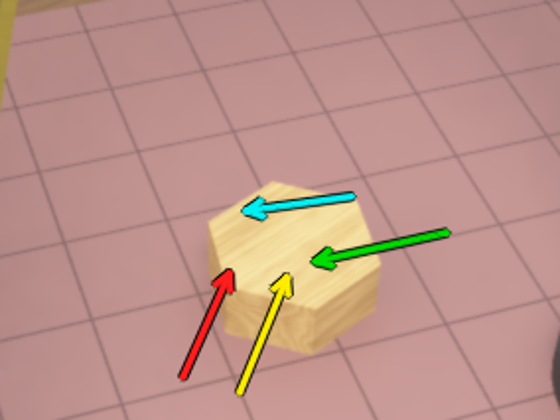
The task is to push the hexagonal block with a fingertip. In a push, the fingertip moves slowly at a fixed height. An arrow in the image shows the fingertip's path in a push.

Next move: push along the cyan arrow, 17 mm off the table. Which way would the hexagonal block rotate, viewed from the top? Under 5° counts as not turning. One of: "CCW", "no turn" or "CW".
CCW

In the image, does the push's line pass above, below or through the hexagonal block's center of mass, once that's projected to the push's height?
Above it

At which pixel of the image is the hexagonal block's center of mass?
[292, 266]

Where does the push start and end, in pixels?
From [352, 196] to [246, 210]
